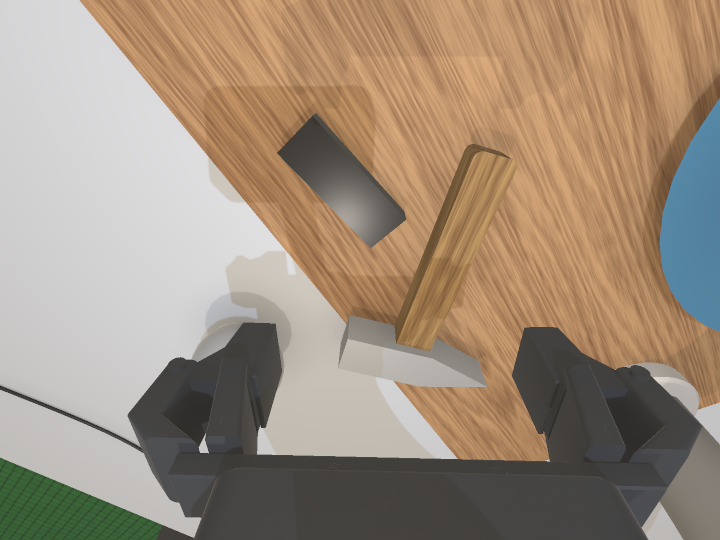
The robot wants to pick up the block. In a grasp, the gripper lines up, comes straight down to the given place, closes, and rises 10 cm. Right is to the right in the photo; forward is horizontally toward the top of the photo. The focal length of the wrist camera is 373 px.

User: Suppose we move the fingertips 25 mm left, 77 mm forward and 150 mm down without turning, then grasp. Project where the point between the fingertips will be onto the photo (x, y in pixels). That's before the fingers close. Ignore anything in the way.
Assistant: (345, 80)

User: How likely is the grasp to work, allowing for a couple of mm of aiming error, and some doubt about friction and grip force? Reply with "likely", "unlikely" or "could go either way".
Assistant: unlikely
